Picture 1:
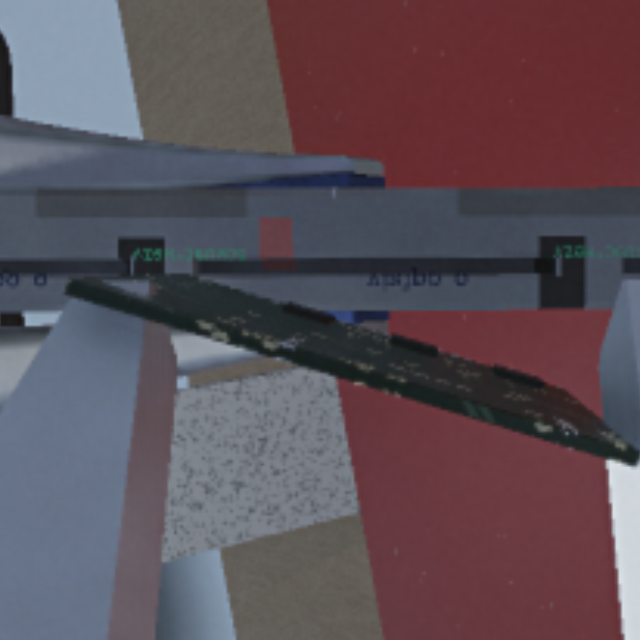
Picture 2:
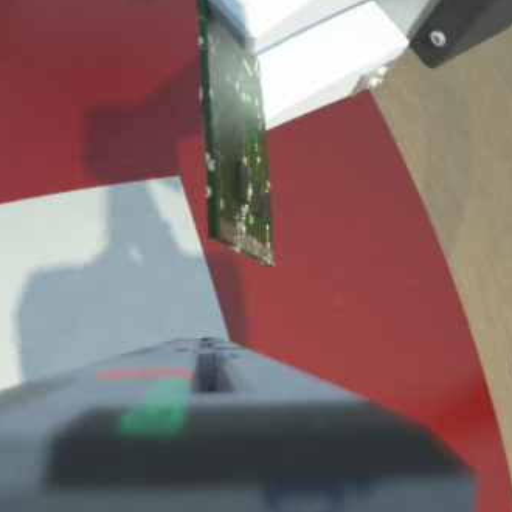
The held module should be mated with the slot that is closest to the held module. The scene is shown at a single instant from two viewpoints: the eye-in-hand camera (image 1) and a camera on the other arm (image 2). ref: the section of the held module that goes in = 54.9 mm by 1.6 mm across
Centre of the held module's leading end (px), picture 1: (373, 336)
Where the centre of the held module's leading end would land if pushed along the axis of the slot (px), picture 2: (251, 342)
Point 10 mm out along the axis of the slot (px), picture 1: (376, 266)
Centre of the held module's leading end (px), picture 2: (248, 255)
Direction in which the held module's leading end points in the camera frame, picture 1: [0.01, -0.07, 1.00]
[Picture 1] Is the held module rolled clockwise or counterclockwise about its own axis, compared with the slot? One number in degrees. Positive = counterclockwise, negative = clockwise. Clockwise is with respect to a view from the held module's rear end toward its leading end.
-17
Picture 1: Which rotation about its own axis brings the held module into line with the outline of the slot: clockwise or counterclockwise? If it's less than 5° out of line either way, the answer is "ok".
Counterclockwise
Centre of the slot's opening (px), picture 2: (205, 343)
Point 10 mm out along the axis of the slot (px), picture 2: (204, 296)
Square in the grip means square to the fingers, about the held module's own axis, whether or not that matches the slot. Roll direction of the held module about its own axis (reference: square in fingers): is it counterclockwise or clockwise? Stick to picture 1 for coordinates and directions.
Clockwise
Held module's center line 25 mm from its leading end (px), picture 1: (367, 348)
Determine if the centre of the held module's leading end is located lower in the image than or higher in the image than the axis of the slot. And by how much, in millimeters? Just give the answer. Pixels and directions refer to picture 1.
9.7 mm lower
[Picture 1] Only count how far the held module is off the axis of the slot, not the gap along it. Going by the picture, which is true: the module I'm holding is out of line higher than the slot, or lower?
lower
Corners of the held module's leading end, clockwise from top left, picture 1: (192, 275), (557, 386), (554, 396), (189, 286)
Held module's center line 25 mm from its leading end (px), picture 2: (242, 144)
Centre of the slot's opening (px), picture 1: (377, 266)
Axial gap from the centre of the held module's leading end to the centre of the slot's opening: 18.7 mm
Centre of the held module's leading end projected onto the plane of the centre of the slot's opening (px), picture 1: (375, 329)
